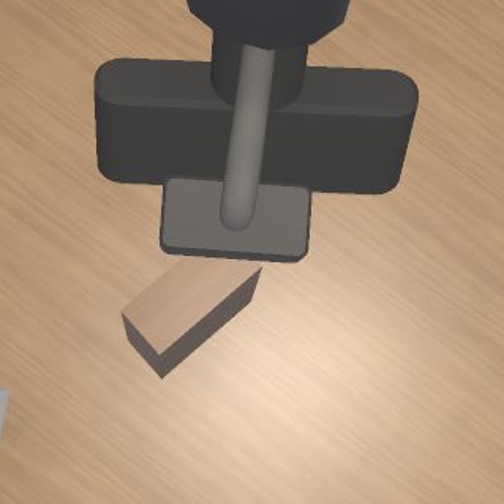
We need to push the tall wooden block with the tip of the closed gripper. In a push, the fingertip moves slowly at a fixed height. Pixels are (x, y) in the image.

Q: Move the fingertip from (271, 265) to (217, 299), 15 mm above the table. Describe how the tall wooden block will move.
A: It slides along with almost no turn.
